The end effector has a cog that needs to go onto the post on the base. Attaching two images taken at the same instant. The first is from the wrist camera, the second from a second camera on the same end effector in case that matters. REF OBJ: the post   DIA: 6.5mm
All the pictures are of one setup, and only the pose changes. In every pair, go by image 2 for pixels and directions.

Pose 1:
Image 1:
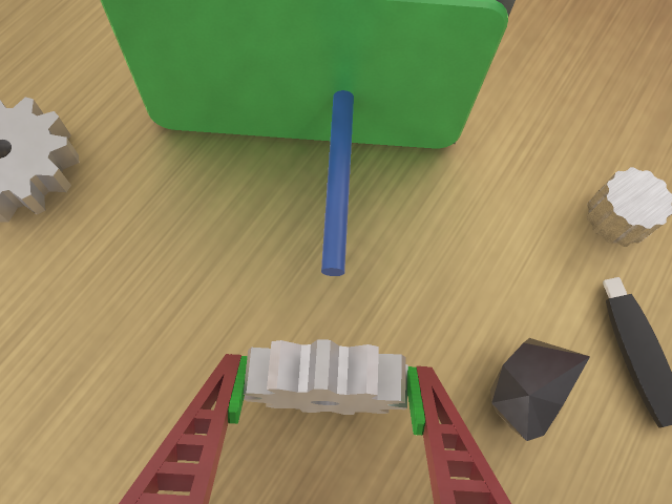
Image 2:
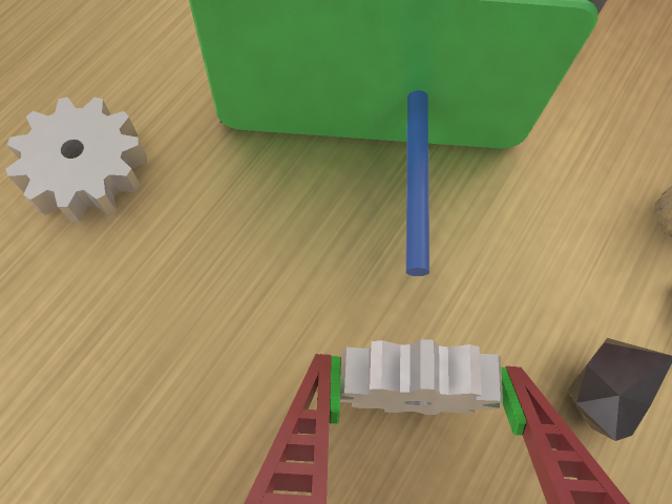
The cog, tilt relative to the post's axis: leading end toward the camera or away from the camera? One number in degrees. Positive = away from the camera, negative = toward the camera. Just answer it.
0
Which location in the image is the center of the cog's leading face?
(417, 359)

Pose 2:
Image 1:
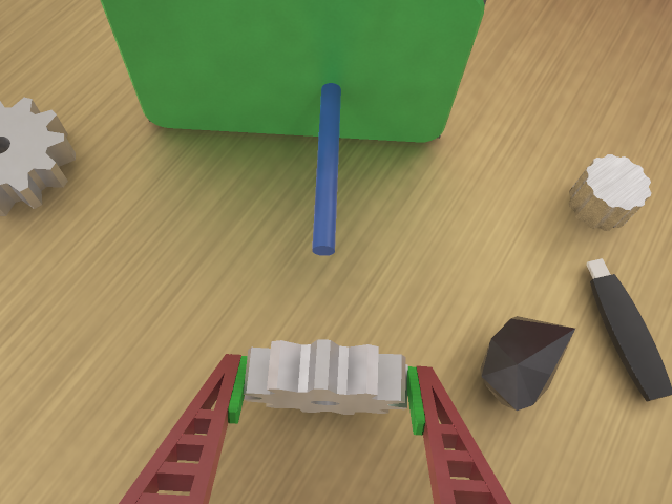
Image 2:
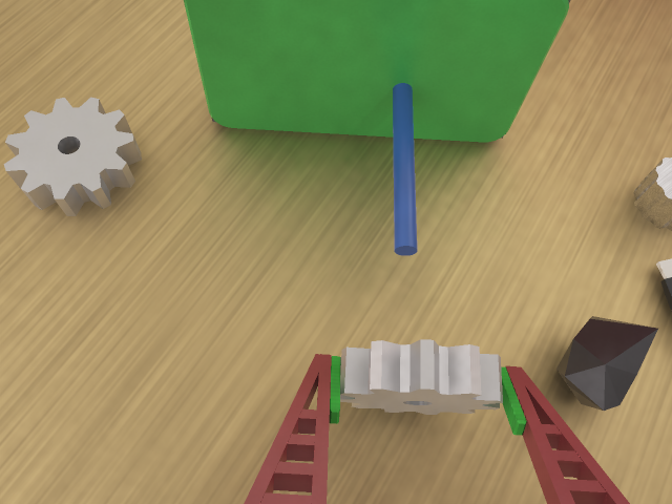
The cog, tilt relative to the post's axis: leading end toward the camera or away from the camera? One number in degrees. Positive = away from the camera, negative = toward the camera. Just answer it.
-3
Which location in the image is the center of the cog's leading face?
(417, 359)
